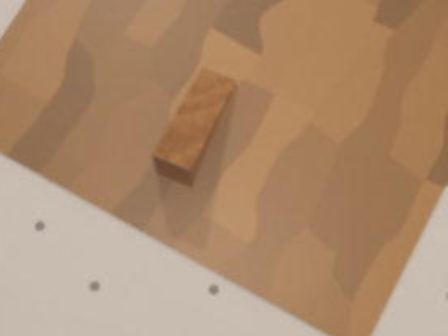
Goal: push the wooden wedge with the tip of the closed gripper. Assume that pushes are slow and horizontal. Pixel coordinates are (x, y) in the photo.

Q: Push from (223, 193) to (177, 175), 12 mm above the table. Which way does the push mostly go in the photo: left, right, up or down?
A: left

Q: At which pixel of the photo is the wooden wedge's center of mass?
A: (189, 135)

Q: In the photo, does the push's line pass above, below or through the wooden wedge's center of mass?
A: Below it

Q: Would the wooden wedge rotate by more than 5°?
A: Yes.
